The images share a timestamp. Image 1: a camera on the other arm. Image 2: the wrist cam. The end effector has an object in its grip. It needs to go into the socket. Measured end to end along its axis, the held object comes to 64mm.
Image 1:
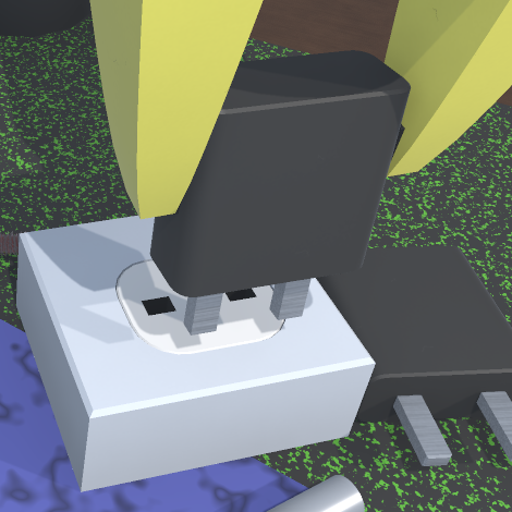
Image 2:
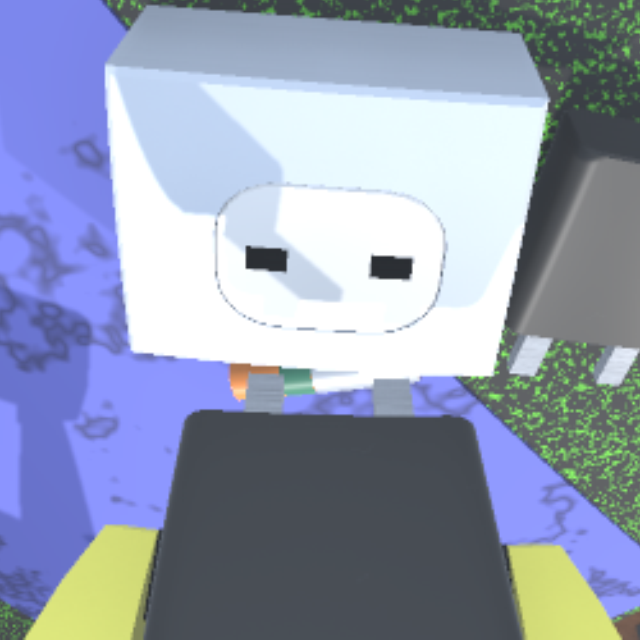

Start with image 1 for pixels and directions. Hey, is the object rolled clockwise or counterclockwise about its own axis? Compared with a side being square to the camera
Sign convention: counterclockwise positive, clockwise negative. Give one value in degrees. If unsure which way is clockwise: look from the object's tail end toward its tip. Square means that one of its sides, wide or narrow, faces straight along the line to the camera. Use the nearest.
34.6
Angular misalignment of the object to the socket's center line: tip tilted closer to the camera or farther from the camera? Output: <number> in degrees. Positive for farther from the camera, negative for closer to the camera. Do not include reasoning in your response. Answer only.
-5.7
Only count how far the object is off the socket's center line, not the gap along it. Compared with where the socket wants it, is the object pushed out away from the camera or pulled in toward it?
Pulled in
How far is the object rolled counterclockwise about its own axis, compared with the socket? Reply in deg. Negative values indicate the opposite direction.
1.2
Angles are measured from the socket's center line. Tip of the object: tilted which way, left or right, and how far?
1.6° to the right
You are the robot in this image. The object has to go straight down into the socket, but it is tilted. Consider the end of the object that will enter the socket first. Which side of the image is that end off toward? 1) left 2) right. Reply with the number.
2
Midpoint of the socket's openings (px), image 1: (199, 298)
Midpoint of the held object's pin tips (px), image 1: (242, 321)
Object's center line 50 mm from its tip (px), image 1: (279, 137)
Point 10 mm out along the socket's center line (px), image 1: (205, 270)
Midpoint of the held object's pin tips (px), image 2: (328, 382)
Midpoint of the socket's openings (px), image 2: (328, 264)
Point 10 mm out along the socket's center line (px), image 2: (326, 300)
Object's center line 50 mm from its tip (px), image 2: (332, 613)
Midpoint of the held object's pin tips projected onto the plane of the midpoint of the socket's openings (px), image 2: (330, 340)
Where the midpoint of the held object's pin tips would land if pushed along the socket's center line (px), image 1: (234, 353)
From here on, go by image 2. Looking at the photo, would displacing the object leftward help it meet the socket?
Yes
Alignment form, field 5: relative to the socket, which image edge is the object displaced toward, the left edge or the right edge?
Right edge
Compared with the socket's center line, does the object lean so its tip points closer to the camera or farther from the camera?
Farther
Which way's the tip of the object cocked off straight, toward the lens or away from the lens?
Away
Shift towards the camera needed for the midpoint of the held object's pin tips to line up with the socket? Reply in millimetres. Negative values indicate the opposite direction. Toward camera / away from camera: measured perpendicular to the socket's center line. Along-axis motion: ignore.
18.5
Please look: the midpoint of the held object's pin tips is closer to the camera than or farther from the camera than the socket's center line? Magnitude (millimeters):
Farther, 18.5 mm
